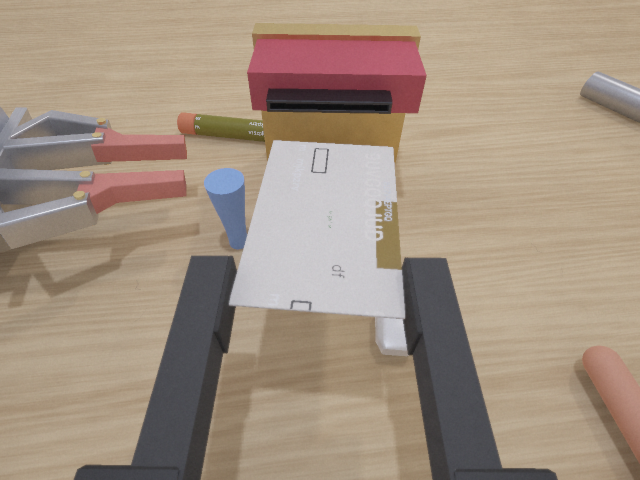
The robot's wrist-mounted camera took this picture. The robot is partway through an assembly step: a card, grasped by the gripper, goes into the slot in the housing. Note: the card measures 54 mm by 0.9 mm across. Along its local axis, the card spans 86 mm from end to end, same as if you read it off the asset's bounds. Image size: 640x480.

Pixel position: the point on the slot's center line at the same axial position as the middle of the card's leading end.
[328, 131]

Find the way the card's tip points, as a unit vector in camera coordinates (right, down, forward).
[0.08, -0.76, 0.65]

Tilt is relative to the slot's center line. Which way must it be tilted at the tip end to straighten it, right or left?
left

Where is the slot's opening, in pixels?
[329, 107]

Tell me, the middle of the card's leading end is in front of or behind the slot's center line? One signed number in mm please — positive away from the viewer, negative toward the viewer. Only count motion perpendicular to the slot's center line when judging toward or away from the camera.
6.6

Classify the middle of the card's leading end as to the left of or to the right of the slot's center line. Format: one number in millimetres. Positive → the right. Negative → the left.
1.7

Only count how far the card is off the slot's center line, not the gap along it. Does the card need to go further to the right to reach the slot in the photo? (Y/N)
N

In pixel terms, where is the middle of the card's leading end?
[332, 144]

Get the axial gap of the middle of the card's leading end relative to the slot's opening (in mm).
19.8

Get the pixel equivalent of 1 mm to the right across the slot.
2.1

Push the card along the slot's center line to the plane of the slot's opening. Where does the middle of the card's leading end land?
[332, 119]
